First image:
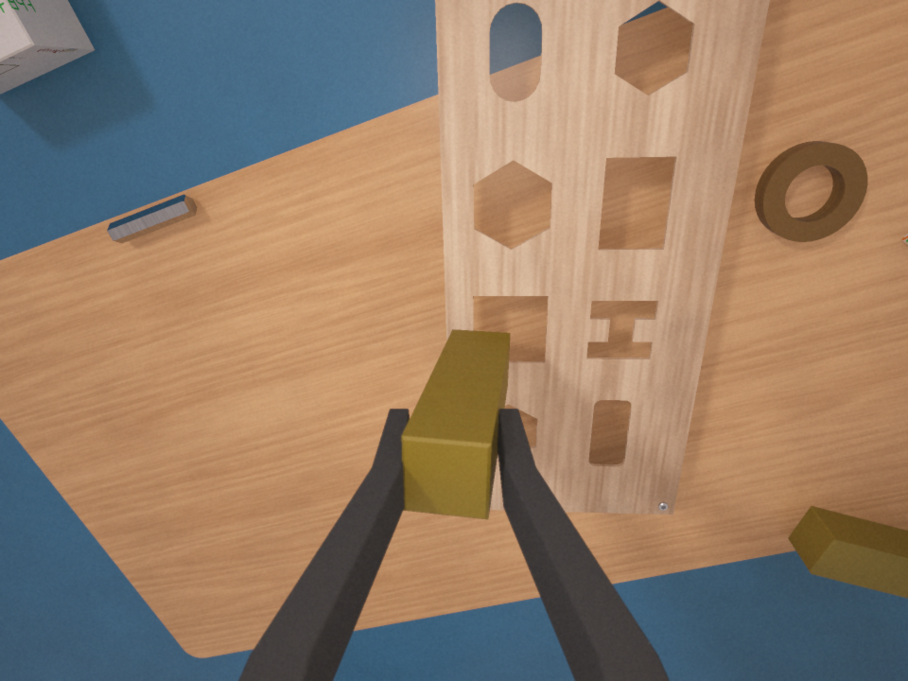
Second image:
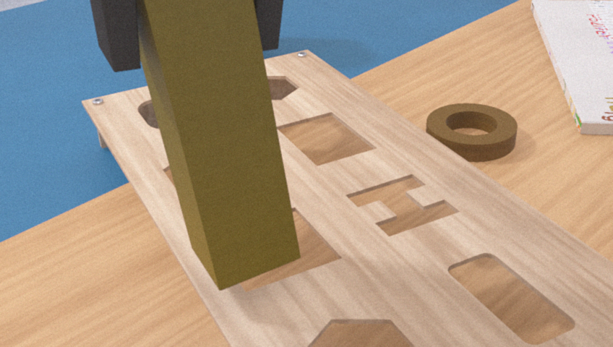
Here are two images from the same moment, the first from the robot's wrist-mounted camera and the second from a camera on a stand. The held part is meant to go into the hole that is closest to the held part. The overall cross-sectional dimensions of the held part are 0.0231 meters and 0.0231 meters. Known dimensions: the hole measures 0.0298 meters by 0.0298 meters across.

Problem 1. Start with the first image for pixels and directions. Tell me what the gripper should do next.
Swing the held part's back end 4.8 deg to the right and 5.1 deg further from the camera, pivoting on its tip. Shift the held part 11.9 mm to the right and 8.6 mm nearer to the camera. Then push it straight in.
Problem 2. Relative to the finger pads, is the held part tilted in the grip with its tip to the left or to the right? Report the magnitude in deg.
8.7 deg right
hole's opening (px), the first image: (509, 330)
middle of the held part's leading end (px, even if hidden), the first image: (480, 357)
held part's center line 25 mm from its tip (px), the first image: (473, 382)
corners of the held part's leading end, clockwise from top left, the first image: (454, 330), (508, 334), (506, 383), (454, 379)
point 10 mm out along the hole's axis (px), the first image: (510, 340)
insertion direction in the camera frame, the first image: [0.07, -0.42, 0.90]
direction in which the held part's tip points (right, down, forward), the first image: [0.15, -0.34, 0.93]
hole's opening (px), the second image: (272, 246)
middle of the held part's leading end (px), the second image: (245, 255)
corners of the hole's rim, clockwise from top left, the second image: (206, 235), (295, 207), (342, 258), (245, 292)
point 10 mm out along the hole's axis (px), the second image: (270, 218)
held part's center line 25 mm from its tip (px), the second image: (226, 175)
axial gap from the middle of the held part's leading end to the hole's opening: 7.2 mm
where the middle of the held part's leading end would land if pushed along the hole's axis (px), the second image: (247, 276)
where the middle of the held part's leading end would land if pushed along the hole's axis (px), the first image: (481, 349)
